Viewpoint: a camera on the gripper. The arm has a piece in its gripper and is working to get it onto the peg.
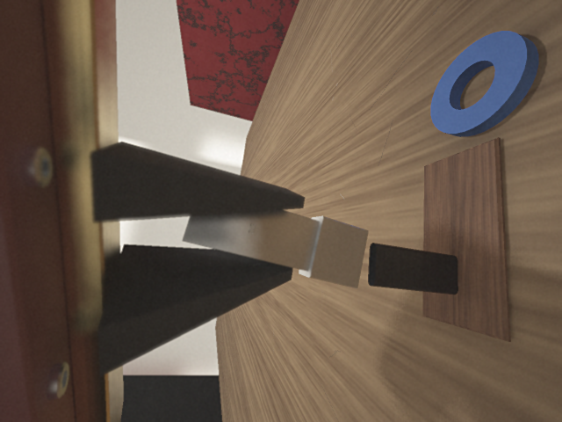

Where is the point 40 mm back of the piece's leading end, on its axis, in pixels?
[234, 224]
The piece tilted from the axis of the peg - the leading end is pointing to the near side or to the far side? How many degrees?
far side, 2.0 degrees
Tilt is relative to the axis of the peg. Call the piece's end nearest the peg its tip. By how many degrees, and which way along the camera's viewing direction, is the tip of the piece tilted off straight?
2.0° away from the camera
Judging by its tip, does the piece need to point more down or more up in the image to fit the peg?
up
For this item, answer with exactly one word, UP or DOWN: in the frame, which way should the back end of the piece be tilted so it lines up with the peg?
DOWN
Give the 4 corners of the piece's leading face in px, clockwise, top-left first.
[353, 230], [369, 230], [358, 289], [342, 284]
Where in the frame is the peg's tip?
[372, 264]
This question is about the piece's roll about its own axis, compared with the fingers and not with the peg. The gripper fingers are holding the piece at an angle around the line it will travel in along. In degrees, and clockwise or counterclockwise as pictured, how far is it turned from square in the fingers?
21.5 degrees, counterclockwise
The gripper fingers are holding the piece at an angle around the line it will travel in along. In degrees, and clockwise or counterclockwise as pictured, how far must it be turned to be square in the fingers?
21.5 degrees, clockwise
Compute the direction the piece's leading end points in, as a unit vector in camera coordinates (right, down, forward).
[0.92, 0.28, 0.27]
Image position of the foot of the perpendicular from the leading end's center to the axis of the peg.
[363, 262]
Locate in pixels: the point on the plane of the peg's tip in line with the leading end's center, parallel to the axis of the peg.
[364, 259]
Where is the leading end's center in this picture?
[355, 258]
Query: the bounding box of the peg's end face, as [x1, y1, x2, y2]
[367, 242, 376, 286]
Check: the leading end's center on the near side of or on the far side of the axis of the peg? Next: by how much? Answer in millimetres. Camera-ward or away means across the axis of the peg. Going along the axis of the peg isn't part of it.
far side, 4.2 mm
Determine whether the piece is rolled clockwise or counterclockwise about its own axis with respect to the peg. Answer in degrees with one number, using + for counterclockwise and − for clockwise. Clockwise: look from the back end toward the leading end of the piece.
-3.3
